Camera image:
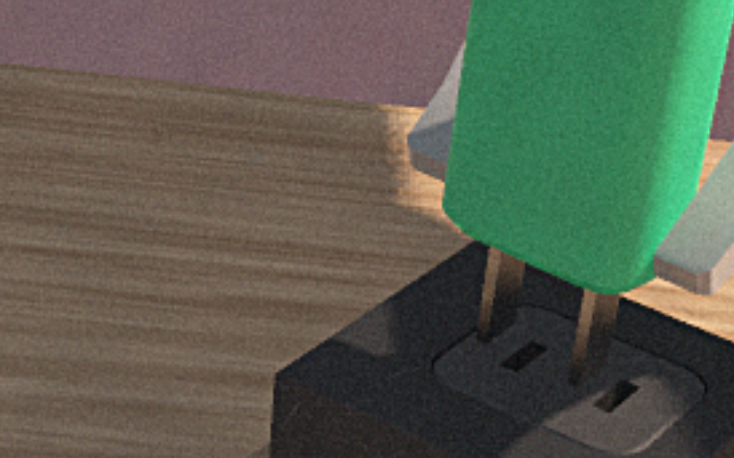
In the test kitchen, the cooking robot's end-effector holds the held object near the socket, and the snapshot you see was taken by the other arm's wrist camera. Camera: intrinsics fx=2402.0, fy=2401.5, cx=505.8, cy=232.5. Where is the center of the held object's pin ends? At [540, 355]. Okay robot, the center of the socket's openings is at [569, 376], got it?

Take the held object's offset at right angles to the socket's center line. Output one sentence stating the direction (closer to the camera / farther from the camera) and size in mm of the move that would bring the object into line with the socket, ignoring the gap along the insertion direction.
Move it 1.5 mm farther from the camera.

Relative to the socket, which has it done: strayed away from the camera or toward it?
toward

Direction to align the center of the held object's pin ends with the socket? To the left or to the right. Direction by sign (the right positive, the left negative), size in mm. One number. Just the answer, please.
3.8

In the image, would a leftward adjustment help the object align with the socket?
No

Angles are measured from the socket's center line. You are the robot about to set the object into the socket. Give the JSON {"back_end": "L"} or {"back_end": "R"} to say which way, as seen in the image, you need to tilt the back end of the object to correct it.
{"back_end": "L"}

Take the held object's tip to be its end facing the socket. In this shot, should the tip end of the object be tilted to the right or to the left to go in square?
It should be tilted to the right.

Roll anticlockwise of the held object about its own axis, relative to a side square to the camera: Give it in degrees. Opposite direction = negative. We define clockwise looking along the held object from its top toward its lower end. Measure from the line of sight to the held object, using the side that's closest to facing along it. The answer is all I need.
-26.5

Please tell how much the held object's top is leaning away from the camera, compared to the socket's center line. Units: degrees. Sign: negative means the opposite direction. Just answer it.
-1.0

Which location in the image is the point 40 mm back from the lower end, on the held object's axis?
[594, 48]

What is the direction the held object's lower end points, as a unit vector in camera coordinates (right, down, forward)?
[-0.14, 0.85, 0.50]

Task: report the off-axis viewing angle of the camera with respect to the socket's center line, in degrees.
57.7°

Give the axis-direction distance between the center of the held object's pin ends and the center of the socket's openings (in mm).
3.2 mm

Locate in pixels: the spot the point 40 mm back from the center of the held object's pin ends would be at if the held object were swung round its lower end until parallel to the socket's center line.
[583, 43]

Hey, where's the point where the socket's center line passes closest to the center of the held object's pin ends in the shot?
[573, 353]

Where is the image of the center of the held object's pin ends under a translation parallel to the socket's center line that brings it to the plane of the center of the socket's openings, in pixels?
[537, 378]

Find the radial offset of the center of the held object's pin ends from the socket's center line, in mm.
4.1 mm
